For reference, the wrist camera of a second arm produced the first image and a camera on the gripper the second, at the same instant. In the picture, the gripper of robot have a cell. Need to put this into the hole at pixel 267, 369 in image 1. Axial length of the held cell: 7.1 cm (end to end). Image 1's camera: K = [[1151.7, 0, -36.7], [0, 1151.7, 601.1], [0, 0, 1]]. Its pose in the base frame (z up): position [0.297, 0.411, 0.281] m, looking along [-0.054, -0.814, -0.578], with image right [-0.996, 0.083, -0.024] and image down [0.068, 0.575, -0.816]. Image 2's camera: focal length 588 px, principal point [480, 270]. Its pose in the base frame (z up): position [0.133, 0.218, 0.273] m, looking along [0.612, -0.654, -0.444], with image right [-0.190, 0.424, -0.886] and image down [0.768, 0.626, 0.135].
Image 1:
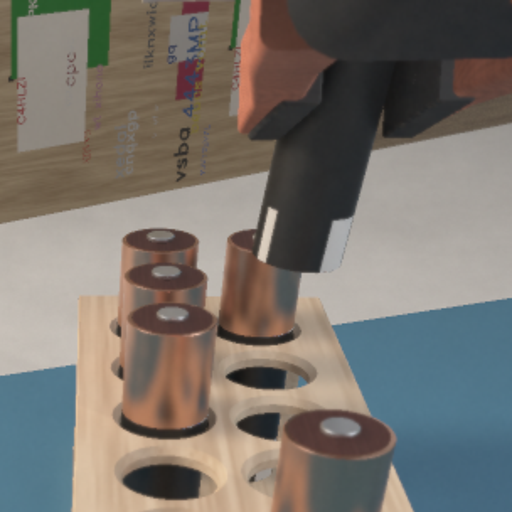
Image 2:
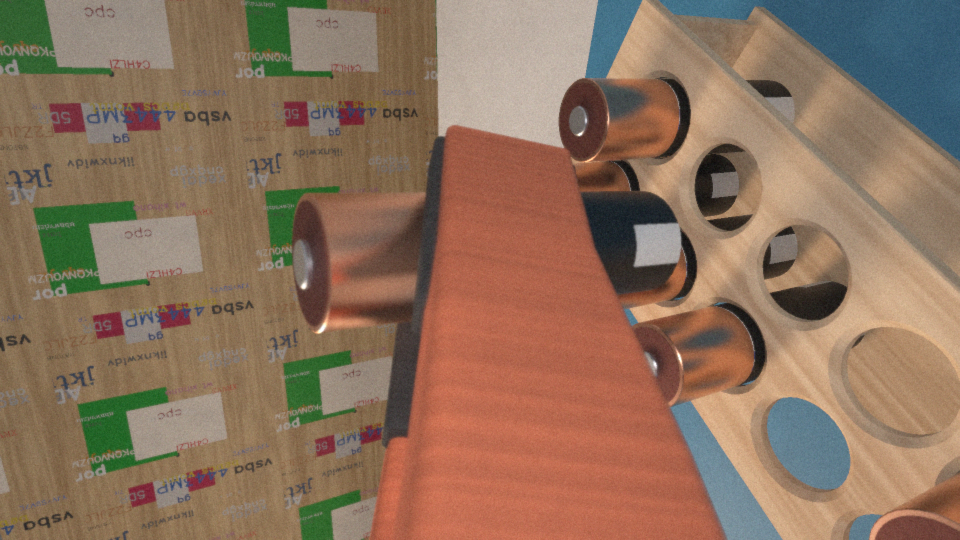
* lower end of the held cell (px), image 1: [295, 258]
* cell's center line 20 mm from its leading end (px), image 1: [316, 172]
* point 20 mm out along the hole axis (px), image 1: [277, 296]
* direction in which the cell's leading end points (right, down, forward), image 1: [-0.07, 0.81, 0.59]
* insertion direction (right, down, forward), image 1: [0.02, 0.82, 0.58]
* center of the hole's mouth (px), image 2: [717, 188]
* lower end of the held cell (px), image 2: [642, 241]
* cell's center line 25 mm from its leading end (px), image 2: [547, 247]
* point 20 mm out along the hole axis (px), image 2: [657, 194]
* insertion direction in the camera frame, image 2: [0.89, -0.14, 0.44]
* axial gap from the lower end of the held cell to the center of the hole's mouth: 34.4 mm
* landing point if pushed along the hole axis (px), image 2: [752, 224]
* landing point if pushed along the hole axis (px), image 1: [276, 391]
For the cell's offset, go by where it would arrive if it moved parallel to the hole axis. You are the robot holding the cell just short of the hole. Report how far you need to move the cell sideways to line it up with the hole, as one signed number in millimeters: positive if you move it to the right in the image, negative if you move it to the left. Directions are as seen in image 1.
-3.0 mm
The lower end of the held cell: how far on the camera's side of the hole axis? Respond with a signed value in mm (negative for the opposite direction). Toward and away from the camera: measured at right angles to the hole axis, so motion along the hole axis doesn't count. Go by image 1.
13.0
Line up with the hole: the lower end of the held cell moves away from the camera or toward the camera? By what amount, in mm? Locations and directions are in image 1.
away, 13.0 mm
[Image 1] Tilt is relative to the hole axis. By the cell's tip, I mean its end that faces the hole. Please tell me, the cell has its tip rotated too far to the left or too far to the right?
Too far to the left.
